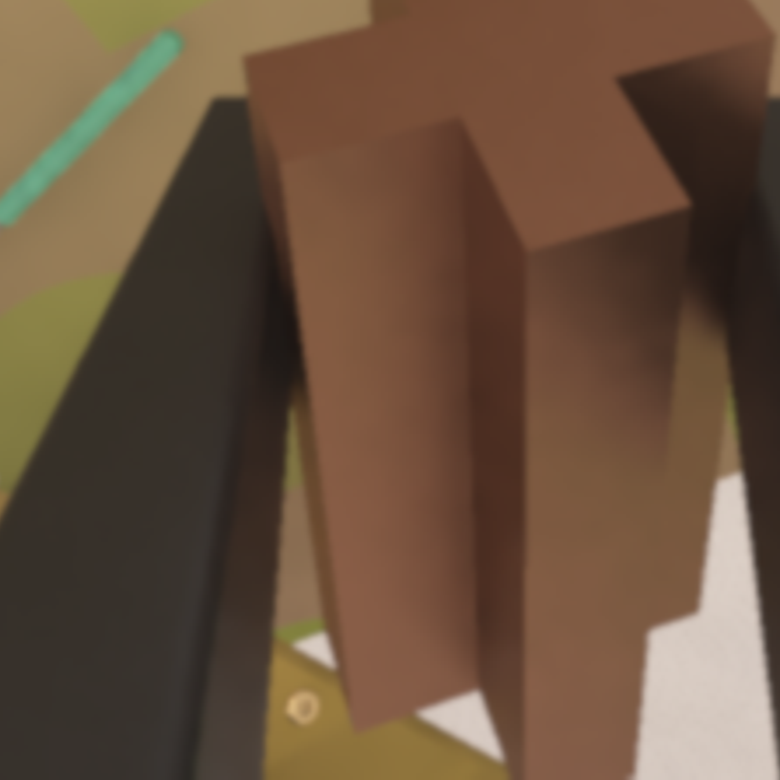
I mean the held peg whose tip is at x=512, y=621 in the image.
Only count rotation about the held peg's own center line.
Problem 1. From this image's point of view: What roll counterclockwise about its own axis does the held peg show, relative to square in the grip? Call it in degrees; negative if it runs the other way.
19
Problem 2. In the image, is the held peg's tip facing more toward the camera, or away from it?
Away
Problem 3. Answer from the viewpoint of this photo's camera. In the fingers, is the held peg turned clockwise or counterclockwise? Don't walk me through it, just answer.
Counterclockwise
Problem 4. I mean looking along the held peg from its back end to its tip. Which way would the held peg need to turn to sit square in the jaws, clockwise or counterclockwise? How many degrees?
Clockwise, 19 degrees
